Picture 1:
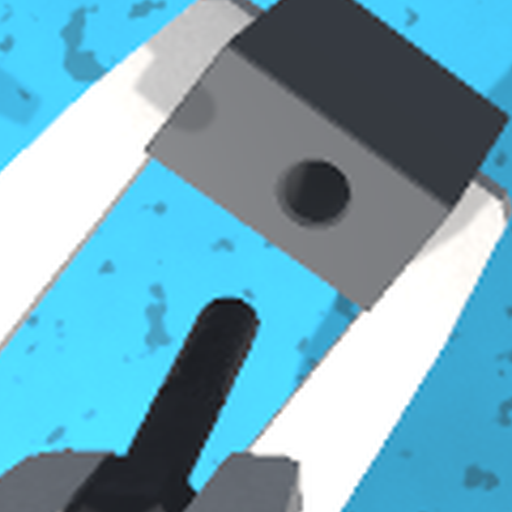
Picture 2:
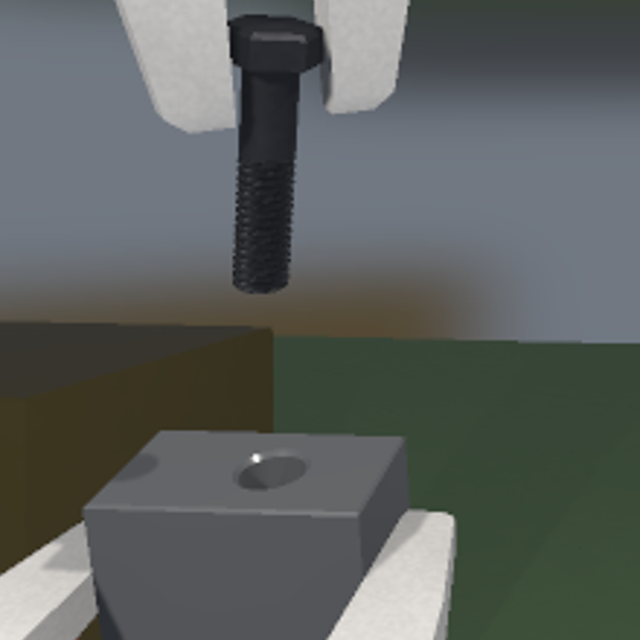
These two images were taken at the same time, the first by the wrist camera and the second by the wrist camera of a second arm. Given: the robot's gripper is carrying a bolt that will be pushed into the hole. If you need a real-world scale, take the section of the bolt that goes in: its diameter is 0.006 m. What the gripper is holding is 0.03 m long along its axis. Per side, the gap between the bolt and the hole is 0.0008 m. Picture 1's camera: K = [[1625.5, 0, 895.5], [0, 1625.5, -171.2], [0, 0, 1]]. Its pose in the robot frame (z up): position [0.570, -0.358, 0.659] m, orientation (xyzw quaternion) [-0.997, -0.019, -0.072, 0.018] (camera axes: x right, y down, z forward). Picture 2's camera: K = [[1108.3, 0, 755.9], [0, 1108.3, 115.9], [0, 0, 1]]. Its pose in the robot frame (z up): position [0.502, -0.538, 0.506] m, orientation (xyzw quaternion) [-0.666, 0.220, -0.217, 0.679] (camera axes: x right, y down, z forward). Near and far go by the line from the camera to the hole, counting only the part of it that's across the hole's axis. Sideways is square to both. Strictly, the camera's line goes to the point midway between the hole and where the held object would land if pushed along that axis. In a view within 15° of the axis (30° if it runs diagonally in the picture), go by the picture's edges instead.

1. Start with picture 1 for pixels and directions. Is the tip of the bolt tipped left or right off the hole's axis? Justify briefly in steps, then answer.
Tip at (229, 321)
20 mm back along its center line: (163, 454)
If it were straight, that would be at (137, 436)
The difference has a component of 31.7 px right
At about 11.63 px/mm, that's 31.7 / 11.63 = 2.7 mm
Its tail end leans asin(2.7 / 20) = 8° that way, so its tip points left
Answer: Left
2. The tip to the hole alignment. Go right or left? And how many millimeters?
Left, 1.6 mm
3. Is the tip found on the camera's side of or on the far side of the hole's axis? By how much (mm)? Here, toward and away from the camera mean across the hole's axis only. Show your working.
Picture 1: tip at (229, 321), hole at (314, 192)
Picture 2: tip at (260, 283), hole at (272, 469)
Let g be the gap along the axis, d the offset away from picture 1's camera, and s the offset to the right in picture 1
s ≈ 1.6 mm
In picture 1 it looks 14.1 mm out along the axis: 0.51 g + 0.86 d - 0.01 s = 14.1
In picture 2 it looks 20.4 mm out along the axis: 0.86 g - 0.45 d - 0.22 s = 20.4
Solving: g = 25.0 mm, d = 1.6 mm
Answer: Far side, 1.6 mm
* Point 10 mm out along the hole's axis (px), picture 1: (282, 232)
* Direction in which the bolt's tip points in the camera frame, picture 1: [-0.10, -0.29, 0.95]
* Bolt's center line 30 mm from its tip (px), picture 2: (273, 25)
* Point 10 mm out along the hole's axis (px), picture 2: (264, 394)
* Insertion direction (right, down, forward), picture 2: [-0.03, 0.97, 0.25]
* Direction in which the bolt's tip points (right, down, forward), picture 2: [-0.16, 0.95, 0.26]
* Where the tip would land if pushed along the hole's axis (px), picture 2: (279, 477)
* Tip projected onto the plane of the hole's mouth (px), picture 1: (317, 212)
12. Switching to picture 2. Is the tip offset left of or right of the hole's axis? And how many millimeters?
Right, 0.7 mm
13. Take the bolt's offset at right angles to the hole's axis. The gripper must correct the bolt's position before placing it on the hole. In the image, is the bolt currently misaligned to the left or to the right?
To the right
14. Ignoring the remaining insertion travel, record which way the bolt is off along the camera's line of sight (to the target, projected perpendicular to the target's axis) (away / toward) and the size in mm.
Toward, 2.3 mm
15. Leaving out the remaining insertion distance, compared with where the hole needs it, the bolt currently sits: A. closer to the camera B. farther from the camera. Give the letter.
A
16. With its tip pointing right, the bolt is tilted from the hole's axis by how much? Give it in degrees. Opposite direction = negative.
-7
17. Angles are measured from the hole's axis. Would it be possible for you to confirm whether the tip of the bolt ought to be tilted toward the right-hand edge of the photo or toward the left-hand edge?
It ought to be tilted toward the right-hand edge.
